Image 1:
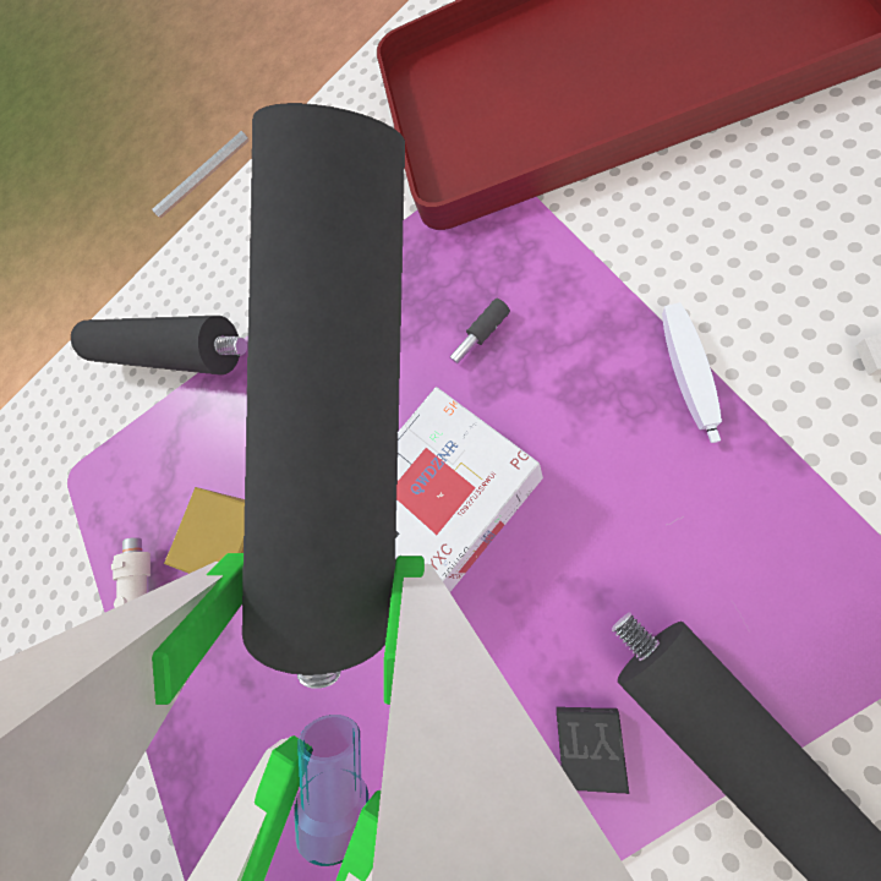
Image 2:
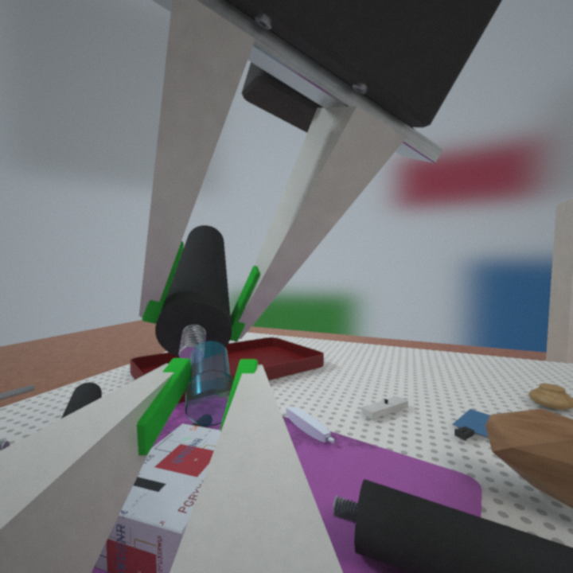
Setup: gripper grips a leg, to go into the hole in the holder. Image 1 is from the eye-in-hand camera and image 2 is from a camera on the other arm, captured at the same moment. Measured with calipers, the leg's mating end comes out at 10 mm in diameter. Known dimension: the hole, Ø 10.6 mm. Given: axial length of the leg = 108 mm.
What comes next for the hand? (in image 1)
Swing the leg's rear end 3 deg left and 4 deg away from the camera, pivoting on its tip. Move the leg 0.002 m right and 0.010 m towards the camera. Then guide it straight in.

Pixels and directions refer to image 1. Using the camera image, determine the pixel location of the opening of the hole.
[329, 736]

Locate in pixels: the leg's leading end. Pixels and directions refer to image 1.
[319, 673]

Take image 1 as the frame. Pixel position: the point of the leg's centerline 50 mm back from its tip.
[324, 463]

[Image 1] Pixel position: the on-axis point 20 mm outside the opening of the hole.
[326, 652]

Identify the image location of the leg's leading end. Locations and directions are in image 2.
[191, 355]

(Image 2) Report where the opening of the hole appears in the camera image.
[209, 354]

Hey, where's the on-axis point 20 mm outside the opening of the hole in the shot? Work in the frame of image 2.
[207, 321]

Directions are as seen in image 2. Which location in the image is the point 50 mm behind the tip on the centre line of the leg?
[200, 287]

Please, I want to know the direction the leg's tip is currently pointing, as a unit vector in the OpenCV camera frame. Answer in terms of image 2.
[0.15, 0.54, -0.83]

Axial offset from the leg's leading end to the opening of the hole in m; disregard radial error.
0.008 m

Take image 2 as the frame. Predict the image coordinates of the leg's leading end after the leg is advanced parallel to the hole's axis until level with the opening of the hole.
[191, 370]

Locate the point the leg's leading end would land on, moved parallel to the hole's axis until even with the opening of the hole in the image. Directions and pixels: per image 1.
[321, 704]

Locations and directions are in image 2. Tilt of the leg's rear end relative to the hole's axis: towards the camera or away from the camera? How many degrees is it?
towards, 2 deg

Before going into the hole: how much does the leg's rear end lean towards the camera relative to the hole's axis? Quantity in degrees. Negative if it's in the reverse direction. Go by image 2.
2
